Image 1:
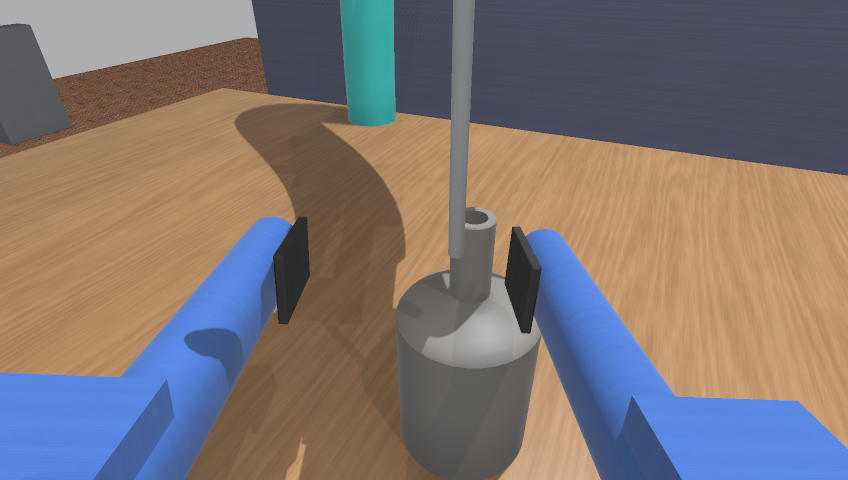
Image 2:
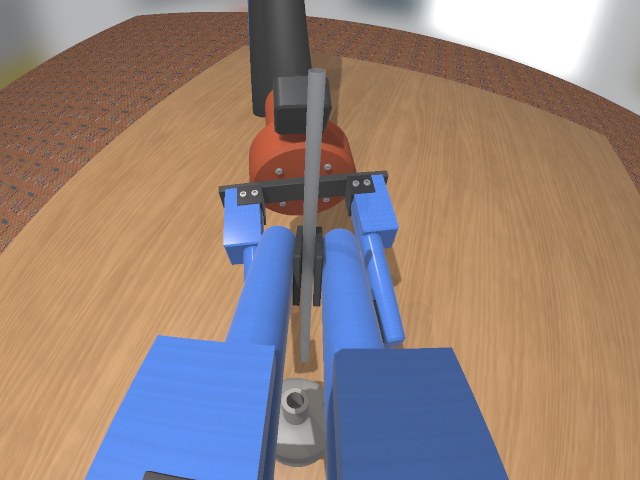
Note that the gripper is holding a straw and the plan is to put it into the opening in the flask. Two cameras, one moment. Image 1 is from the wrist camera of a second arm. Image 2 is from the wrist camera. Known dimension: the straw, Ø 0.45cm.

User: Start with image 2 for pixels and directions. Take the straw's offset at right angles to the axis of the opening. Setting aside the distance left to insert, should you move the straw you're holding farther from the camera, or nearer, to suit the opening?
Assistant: Nearer
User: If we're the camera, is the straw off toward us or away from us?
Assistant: away from us
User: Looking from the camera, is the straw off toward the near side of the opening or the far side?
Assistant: Far side
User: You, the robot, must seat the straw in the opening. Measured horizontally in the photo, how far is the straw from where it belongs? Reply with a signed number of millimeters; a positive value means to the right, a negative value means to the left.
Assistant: +5 mm
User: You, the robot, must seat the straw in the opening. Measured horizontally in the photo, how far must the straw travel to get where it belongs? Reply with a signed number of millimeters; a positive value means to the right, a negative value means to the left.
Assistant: -5 mm
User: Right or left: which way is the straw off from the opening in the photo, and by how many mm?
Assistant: Right, 5 mm
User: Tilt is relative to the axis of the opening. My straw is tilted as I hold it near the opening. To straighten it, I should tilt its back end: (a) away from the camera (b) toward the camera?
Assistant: b
